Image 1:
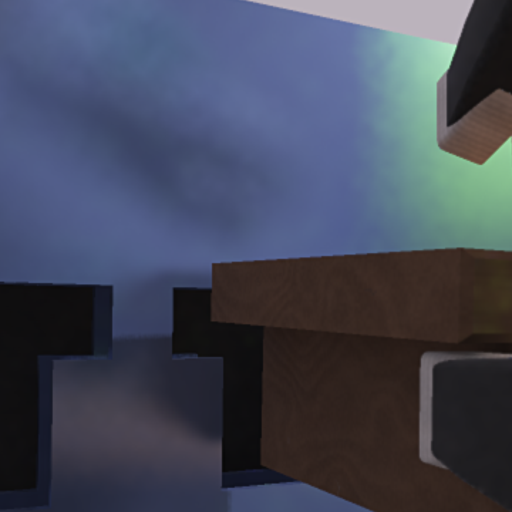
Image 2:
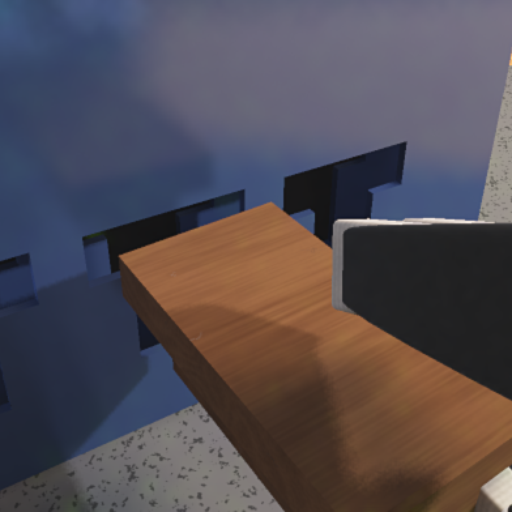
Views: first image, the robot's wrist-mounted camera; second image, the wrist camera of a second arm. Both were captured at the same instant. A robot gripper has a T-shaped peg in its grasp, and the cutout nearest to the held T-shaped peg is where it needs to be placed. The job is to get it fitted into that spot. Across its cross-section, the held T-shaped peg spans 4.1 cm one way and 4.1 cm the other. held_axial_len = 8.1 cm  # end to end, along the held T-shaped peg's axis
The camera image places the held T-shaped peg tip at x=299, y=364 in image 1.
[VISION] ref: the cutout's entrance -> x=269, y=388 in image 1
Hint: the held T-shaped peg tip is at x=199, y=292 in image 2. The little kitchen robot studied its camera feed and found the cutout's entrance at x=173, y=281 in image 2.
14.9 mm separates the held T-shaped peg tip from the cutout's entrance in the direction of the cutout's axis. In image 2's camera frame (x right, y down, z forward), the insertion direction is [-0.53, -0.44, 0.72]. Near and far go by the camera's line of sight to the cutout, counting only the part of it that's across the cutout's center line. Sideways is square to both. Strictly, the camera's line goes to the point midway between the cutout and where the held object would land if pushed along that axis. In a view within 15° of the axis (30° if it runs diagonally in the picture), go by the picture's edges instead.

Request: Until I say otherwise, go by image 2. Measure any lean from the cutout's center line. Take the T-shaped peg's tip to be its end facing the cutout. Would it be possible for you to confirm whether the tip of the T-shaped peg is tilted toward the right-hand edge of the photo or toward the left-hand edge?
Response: It is tilted toward the left-hand edge.
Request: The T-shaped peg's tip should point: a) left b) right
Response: b
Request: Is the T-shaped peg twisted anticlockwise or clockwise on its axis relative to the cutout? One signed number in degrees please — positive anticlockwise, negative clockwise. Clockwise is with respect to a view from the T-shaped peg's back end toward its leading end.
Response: 0
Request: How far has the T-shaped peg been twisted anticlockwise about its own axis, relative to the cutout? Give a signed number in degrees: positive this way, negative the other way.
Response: 0
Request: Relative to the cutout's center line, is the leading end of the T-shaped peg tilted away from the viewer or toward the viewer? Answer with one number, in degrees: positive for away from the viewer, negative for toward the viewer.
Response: -2
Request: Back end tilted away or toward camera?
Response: away
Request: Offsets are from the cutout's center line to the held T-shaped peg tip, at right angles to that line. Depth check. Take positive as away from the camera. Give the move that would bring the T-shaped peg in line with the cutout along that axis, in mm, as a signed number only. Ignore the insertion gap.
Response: +5.5
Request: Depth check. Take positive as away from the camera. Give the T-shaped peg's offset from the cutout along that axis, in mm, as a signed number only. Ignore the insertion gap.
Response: -5.5
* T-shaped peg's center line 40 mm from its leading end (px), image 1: x=407, y=381
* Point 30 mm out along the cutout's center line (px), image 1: x=328, y=401
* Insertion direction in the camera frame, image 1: [-0.51, -0.01, 0.86]
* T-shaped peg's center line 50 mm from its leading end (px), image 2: x=325, y=426
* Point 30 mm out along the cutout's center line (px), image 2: x=226, y=349
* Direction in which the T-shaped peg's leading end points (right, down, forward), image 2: [-0.58, -0.44, 0.69]
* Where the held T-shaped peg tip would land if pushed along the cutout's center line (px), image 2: x=173, y=261
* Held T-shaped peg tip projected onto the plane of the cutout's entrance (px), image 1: x=272, y=360
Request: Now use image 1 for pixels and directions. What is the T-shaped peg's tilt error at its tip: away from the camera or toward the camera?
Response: The tip is off by 3° toward the camera.
